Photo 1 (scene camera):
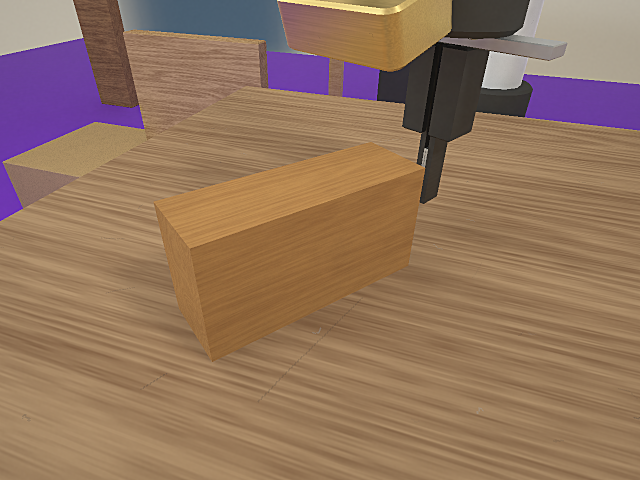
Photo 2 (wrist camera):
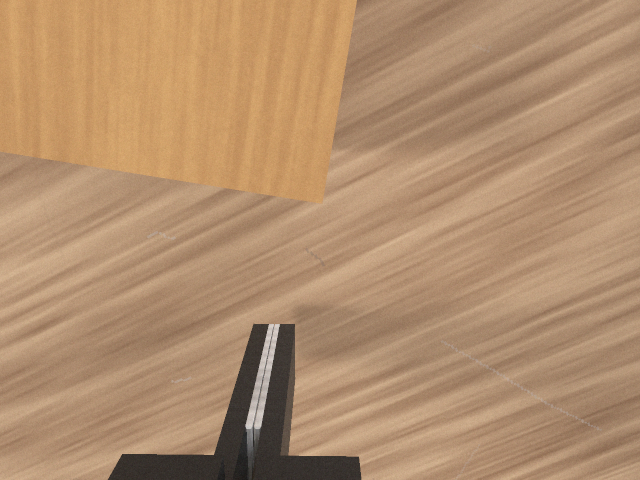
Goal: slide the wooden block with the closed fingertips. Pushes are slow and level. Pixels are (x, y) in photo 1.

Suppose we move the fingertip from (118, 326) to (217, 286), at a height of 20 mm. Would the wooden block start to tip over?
No.
